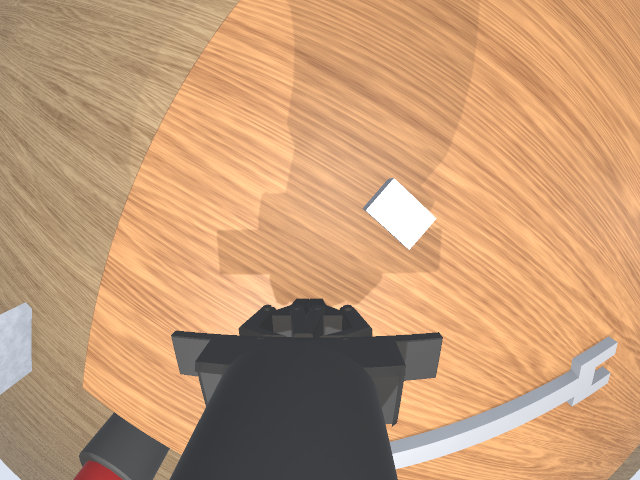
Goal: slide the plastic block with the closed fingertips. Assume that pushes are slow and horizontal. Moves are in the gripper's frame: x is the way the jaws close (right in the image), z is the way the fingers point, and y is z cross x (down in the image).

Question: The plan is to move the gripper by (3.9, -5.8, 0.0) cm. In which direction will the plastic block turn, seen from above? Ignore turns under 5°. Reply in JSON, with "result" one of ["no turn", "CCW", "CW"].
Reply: {"result": "CW"}
